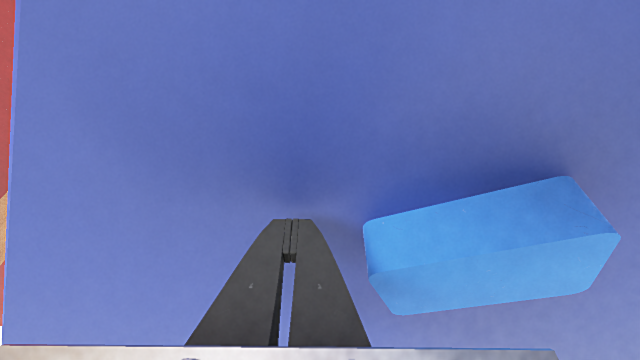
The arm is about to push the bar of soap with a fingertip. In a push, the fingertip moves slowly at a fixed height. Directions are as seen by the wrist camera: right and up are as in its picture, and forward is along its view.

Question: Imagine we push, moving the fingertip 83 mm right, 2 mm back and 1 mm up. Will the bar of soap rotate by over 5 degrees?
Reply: Yes.

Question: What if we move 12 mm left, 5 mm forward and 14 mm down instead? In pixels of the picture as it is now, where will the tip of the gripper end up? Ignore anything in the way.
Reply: (263, 258)

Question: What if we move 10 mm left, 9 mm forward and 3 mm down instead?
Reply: (271, 227)
